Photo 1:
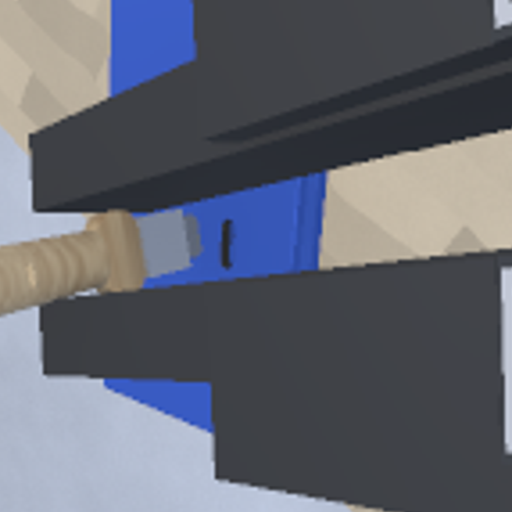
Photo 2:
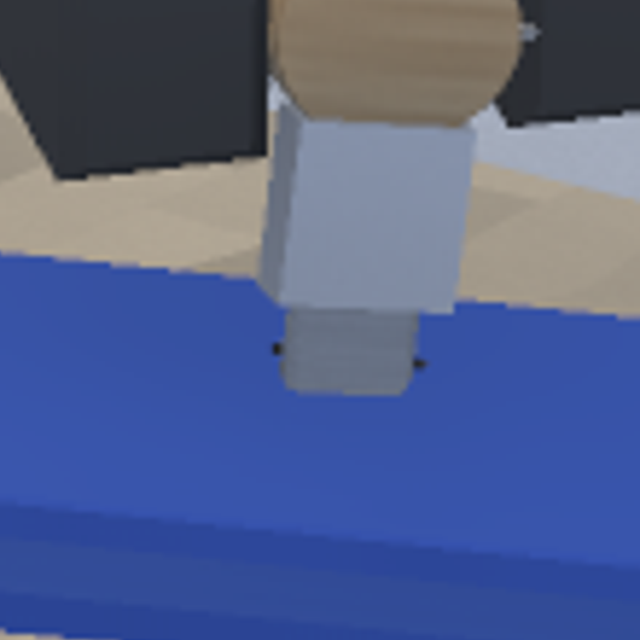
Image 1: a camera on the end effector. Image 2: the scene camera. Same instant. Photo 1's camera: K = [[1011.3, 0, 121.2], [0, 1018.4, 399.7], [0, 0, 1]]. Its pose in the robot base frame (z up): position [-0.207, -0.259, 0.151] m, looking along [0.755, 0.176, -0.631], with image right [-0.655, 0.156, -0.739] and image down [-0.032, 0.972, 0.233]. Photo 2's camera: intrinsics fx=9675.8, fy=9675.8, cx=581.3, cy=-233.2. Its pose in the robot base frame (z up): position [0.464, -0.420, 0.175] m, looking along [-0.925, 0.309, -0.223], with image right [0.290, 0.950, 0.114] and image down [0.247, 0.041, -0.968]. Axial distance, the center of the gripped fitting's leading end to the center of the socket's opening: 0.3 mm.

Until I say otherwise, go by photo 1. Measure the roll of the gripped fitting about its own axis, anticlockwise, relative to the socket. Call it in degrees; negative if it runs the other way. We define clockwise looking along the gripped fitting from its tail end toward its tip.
+16
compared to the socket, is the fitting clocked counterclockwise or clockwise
counterclockwise
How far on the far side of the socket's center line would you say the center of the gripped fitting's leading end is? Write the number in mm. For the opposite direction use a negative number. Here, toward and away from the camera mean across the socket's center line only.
+8
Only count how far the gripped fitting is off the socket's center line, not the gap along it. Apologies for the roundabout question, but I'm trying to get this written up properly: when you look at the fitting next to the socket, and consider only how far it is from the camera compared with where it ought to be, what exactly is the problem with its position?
It's too far from the camera
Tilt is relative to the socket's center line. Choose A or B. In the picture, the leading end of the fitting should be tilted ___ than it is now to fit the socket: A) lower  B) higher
A
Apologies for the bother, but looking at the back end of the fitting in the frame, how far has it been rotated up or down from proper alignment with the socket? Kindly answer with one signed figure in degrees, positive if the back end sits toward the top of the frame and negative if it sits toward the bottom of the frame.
-2°
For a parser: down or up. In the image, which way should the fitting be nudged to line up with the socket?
down
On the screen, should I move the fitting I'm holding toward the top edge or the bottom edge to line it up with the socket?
bottom
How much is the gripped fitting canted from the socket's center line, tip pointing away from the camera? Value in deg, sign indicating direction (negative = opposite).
+3
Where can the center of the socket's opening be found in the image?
(227, 244)
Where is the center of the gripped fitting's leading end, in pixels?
(196, 234)
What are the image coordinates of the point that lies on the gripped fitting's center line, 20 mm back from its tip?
(124, 251)
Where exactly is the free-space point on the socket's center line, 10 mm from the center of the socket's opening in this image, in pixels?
(191, 251)
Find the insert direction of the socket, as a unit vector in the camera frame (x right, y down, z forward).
[0.74, -0.23, 0.63]
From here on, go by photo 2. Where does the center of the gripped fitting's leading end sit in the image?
(343, 390)
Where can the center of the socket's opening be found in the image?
(349, 356)
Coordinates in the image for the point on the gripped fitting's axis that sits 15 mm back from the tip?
(374, 147)
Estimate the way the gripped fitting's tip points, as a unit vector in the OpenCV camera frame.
[-0.13, 0.98, 0.17]
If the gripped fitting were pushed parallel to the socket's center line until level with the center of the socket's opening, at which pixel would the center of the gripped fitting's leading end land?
(343, 394)
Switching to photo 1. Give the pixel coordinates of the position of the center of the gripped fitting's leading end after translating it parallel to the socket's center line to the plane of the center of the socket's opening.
(197, 234)
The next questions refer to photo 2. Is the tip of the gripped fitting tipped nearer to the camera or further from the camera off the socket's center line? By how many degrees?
3° nearer
